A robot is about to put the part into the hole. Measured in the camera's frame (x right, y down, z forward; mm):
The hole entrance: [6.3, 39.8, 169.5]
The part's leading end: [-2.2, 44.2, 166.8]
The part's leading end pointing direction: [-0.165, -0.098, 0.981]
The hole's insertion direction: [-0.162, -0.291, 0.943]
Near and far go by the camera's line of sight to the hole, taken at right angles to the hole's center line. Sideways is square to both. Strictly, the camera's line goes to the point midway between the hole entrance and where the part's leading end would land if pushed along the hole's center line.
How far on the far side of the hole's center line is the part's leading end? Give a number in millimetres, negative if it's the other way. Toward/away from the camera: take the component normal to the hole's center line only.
0.8

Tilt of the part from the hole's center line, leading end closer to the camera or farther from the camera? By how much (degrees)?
Farther, 11 deg

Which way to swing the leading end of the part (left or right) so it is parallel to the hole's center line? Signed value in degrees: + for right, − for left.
4

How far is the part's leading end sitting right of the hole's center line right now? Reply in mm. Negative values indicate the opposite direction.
-9.6
